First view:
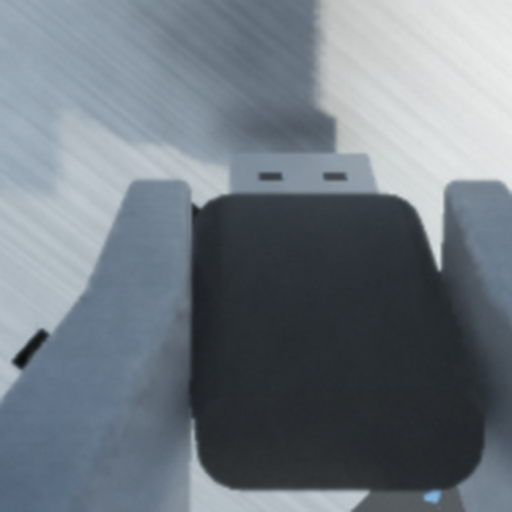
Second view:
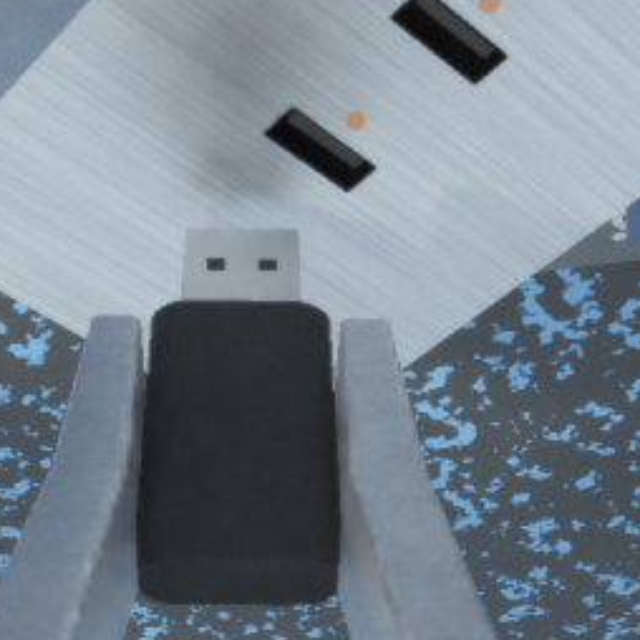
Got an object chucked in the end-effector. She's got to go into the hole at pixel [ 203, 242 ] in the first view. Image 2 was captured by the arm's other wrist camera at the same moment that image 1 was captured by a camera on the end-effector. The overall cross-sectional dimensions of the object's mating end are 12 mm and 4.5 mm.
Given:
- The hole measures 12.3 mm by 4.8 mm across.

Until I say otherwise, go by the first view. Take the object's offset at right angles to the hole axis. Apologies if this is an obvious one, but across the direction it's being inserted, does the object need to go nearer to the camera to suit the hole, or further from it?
further
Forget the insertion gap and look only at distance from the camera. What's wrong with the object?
Too close to the camera.
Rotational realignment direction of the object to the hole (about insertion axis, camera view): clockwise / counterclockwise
clockwise
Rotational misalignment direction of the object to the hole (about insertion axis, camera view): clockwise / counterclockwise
counterclockwise
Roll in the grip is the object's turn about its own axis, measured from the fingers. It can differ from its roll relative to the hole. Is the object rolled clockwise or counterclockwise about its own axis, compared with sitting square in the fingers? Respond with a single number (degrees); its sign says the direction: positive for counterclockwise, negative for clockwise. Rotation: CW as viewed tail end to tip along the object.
0
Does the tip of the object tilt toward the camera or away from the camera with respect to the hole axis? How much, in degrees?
0°
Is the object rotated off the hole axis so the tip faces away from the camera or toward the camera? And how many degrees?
0°
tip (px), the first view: [298, 177]
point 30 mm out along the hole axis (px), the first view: [203, 412]
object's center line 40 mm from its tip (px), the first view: [336, 418]
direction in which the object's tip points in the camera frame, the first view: [0.00, -0.29, 0.96]
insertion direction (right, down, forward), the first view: [0.00, -0.29, 0.96]
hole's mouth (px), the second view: [320, 150]
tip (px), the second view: [241, 243]
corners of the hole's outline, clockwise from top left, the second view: [261, 133], [292, 105], [378, 167], [347, 193]
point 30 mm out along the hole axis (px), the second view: [331, 361]
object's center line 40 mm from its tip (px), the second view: [238, 556]
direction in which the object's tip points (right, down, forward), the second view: [-0.01, -0.72, 0.69]
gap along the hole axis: 5.2 mm
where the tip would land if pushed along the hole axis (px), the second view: [242, 210]
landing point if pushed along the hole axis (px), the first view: [295, 155]
